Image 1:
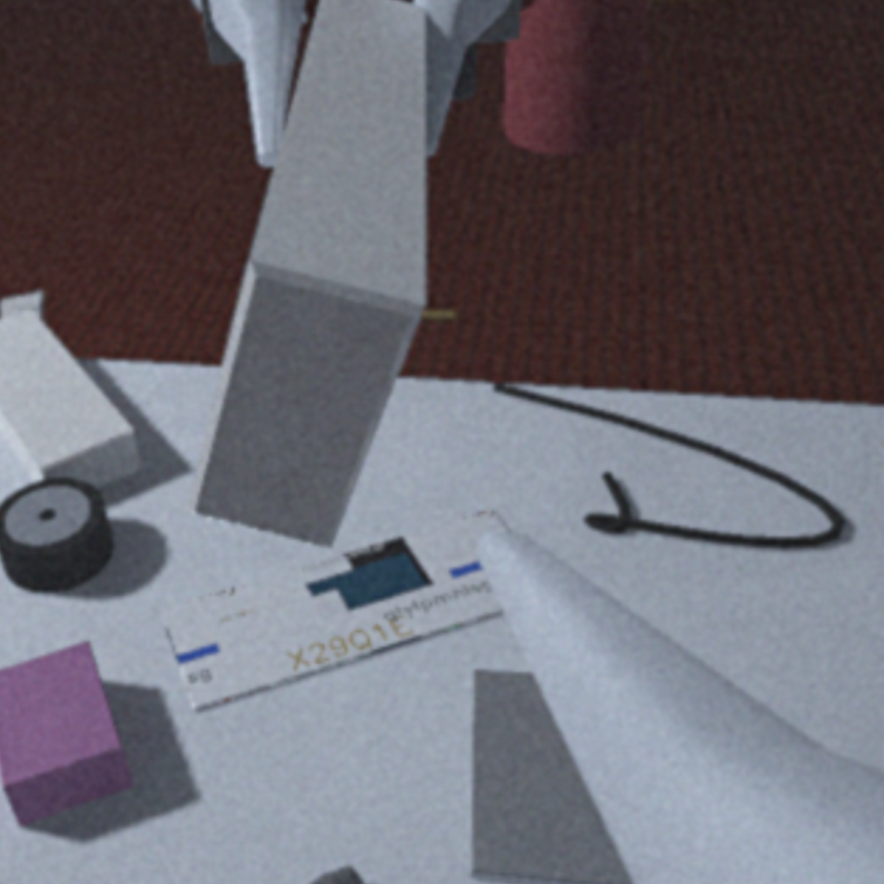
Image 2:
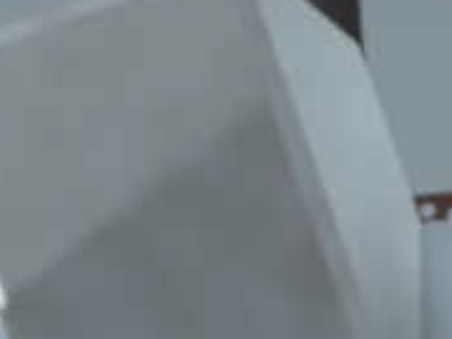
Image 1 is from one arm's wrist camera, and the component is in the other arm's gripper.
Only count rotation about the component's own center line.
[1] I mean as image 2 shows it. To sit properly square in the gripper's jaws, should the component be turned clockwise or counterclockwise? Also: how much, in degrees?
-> 19° clockwise
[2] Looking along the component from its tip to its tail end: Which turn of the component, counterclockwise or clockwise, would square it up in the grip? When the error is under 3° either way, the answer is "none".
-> Counterclockwise
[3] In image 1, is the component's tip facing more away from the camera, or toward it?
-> Toward
